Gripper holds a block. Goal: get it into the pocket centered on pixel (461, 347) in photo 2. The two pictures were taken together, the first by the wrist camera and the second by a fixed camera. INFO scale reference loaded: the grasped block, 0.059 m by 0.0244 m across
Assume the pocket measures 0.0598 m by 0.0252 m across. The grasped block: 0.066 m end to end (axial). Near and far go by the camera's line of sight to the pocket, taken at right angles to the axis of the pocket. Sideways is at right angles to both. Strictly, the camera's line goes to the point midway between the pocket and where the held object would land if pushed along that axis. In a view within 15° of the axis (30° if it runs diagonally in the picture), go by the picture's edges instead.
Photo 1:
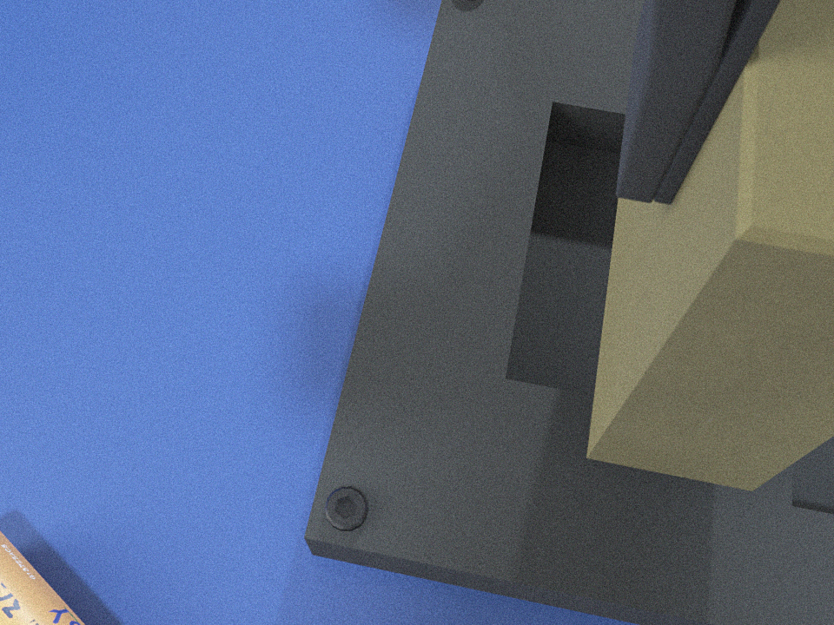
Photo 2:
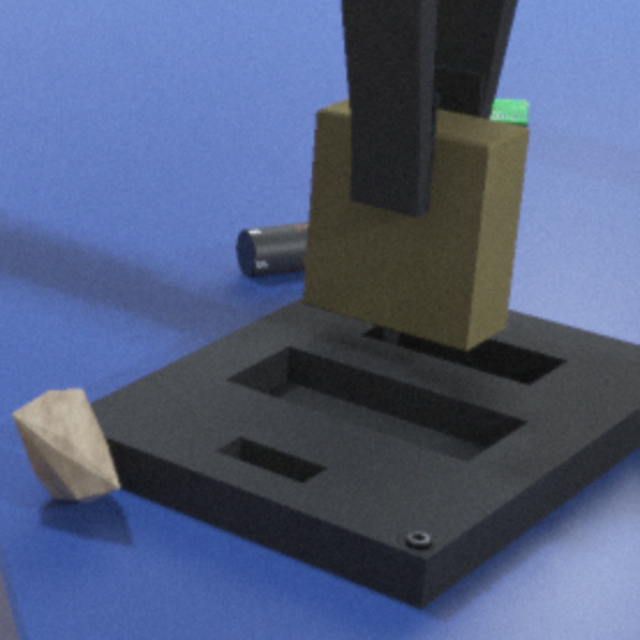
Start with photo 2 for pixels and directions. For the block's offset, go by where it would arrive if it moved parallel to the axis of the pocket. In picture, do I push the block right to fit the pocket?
Yes
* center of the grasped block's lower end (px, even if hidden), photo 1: (681, 301)
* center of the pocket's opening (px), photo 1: (599, 241)
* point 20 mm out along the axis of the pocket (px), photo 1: (625, 179)
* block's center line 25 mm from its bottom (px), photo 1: (733, 221)
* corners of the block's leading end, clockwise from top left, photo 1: (628, 148), (756, 170), (743, 485), (592, 455)
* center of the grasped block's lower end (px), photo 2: (402, 317)
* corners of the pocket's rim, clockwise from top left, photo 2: (359, 334), (400, 312), (568, 360), (529, 385)
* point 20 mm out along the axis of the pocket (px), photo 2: (468, 289)
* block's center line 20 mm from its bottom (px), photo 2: (407, 258)
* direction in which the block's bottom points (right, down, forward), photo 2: [0.03, 0.91, 0.41]
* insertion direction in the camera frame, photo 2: [0.03, 0.91, 0.41]
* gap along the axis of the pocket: 10.5 mm
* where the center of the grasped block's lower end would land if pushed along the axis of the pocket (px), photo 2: (399, 347)
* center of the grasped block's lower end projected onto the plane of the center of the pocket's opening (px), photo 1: (663, 328)

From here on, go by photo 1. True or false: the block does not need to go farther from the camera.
False
